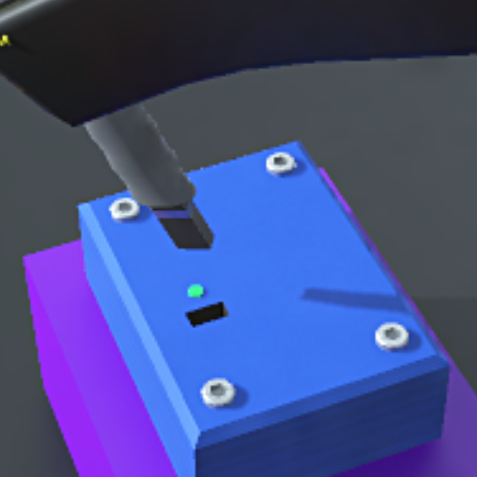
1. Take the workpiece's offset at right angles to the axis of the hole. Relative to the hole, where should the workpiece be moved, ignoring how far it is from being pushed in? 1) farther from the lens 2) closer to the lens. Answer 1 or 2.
2
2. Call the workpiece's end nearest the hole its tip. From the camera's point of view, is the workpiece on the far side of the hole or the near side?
The far side
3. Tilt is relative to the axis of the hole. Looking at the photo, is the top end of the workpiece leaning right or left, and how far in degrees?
Left, 20°
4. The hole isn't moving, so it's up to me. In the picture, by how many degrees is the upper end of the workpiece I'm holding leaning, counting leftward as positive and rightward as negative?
20°
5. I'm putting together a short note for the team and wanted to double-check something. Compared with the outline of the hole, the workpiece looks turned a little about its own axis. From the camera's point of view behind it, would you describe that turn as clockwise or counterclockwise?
Clockwise
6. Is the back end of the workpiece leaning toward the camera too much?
Yes
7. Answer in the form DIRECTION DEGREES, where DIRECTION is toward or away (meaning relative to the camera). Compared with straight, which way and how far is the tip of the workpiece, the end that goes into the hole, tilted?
away 6
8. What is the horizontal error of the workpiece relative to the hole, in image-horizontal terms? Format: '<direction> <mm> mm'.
left 1 mm
